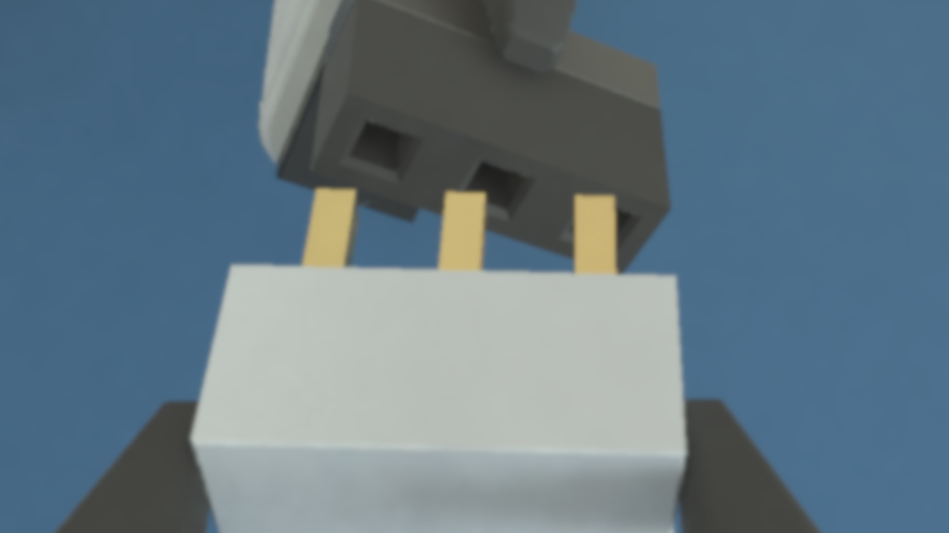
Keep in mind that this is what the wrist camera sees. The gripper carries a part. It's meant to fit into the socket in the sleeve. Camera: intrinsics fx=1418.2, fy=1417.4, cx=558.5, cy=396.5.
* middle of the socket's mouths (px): (494, 190)
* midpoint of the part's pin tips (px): (466, 207)
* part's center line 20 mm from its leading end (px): (453, 366)
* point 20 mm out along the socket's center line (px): (492, 339)
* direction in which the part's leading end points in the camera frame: [0.01, -0.76, 0.65]
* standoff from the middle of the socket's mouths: 8 mm
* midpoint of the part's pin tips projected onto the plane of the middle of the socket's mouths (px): (467, 152)
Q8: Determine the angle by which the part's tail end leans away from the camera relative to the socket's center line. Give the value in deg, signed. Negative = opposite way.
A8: -0.9
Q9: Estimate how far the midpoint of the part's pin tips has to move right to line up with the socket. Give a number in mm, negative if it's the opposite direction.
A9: 3
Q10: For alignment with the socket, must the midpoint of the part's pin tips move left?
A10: no
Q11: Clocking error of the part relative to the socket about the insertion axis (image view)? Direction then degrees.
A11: CCW 25.0 deg
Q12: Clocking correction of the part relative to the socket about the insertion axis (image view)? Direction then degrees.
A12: CW 25.0 deg
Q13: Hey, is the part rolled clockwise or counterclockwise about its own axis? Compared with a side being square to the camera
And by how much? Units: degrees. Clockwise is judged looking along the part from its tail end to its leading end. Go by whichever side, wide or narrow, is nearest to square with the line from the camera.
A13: 5.2 degrees counterclockwise
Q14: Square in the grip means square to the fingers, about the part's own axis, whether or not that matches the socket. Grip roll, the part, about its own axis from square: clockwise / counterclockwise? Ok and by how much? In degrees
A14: 0.0 degrees
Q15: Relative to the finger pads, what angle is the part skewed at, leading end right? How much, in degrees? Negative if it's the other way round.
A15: 2.1
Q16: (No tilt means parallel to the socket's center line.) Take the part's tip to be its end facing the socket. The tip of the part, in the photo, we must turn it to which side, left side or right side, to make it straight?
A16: left
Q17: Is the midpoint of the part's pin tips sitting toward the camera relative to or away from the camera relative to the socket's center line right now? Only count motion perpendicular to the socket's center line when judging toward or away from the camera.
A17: toward
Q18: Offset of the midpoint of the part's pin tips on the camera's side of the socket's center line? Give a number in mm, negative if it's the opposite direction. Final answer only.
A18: 5
